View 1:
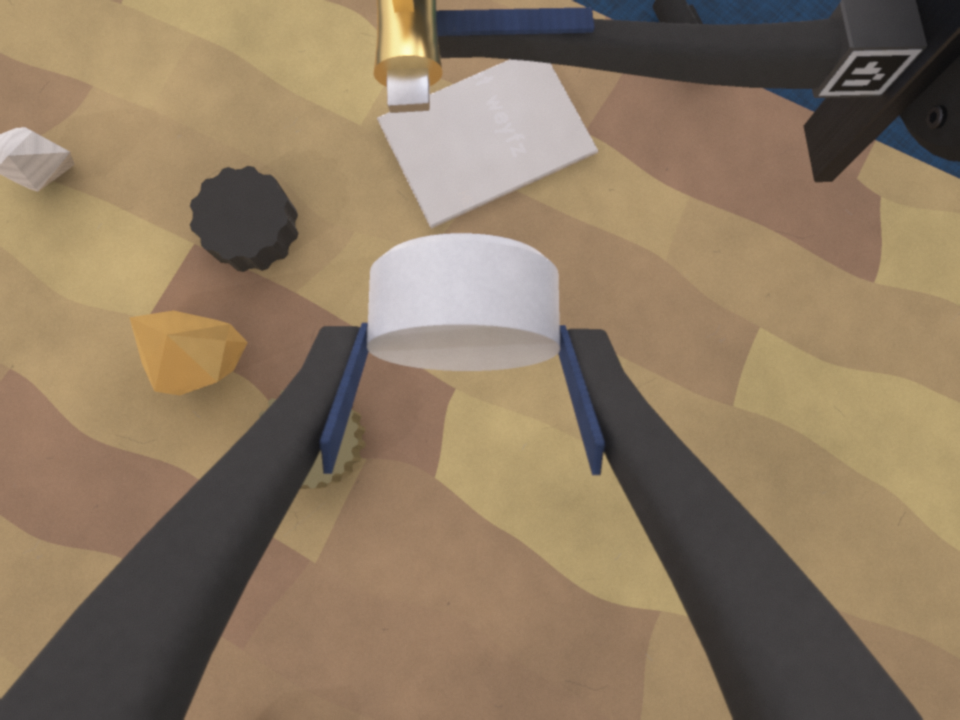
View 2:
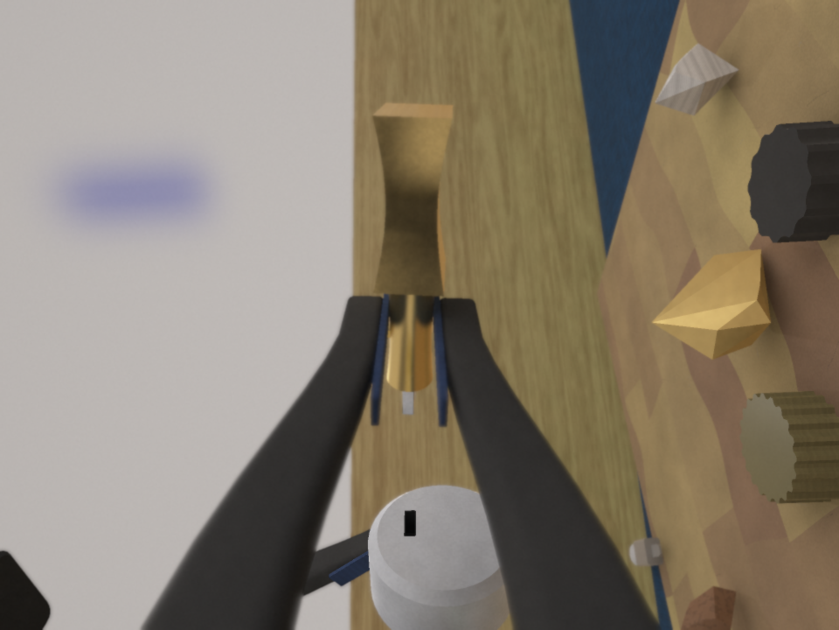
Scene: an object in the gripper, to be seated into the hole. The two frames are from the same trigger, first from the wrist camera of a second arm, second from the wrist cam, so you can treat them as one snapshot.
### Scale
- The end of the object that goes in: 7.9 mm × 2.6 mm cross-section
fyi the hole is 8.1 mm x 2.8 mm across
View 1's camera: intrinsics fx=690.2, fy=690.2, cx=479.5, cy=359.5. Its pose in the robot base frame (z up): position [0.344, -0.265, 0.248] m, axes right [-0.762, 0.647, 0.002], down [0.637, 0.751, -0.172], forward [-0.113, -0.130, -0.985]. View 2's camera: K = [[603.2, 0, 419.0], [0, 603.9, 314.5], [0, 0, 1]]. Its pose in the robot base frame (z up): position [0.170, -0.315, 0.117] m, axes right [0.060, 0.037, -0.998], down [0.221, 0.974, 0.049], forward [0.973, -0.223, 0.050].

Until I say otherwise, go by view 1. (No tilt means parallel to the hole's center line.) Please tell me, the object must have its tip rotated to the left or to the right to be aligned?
To the left.

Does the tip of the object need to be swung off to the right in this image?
No.

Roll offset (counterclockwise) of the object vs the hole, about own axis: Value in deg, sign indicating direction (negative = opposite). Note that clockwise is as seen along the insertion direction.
-3

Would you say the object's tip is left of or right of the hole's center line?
Left

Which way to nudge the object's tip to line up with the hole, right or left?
Right

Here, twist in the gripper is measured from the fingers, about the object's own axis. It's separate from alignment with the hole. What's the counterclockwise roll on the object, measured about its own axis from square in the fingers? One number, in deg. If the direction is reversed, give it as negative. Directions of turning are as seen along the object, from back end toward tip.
-3

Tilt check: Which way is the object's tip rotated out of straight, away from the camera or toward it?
The tip is rotated 2° toward the camera.

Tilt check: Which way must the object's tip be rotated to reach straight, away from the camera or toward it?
The tip must be rotated 2° away from the camera.
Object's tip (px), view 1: (409, 108)
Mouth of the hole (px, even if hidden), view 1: (448, 250)
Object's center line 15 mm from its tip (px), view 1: (407, 41)
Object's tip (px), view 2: (409, 405)
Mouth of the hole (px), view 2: (410, 523)
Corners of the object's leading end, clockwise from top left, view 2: (404, 395), (415, 396), (413, 415), (402, 414)
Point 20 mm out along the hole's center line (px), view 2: (408, 458)
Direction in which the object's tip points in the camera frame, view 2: [-0.03, 0.91, 0.42]
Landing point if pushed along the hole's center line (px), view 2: (411, 498)
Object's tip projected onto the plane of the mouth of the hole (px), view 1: (404, 250)

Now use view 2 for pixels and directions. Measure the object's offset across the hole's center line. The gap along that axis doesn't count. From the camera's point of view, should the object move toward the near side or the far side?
Toward the near side.

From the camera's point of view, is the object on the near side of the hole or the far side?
The far side.

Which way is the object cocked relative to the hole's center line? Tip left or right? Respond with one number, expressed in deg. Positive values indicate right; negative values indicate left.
-2

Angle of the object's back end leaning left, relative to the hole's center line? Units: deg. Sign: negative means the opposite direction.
-2
